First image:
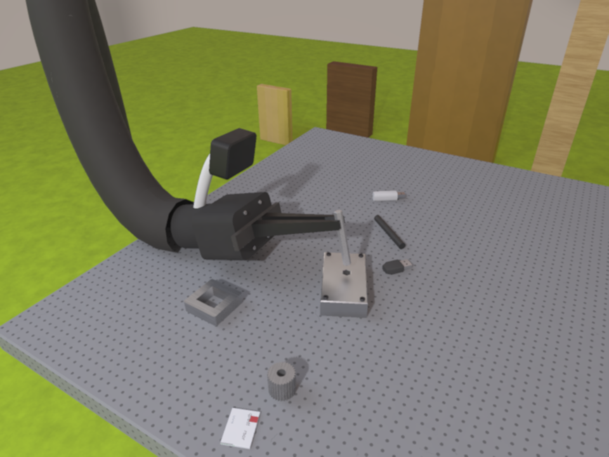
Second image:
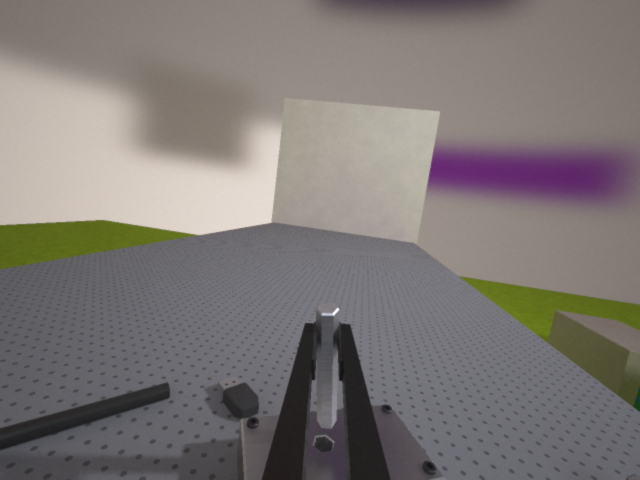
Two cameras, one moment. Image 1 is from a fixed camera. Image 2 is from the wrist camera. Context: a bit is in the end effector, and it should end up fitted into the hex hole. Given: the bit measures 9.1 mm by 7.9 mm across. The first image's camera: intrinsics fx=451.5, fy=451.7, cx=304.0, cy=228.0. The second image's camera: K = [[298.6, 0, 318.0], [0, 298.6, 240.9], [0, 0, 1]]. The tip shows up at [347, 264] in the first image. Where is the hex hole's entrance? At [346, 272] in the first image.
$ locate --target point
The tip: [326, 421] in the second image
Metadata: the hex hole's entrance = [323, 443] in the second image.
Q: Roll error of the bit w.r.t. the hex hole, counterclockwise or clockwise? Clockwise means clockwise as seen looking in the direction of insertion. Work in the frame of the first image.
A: Clockwise

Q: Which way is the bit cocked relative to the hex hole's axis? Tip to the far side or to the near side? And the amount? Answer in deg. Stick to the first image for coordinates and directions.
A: Near side, 11°

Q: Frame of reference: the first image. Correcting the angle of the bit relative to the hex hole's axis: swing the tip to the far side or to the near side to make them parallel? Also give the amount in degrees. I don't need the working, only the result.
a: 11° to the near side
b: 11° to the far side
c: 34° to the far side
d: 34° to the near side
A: b

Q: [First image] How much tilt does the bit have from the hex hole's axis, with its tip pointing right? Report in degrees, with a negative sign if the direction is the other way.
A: 12

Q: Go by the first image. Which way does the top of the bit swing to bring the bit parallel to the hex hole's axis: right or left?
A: Right
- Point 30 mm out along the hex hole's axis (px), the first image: [347, 250]
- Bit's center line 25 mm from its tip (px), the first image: [343, 243]
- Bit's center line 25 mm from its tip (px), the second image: [327, 380]
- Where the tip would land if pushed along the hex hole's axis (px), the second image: [323, 442]
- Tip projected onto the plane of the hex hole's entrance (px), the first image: [346, 272]

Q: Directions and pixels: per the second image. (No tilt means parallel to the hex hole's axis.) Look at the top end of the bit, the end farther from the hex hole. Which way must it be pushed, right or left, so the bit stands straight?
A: Right
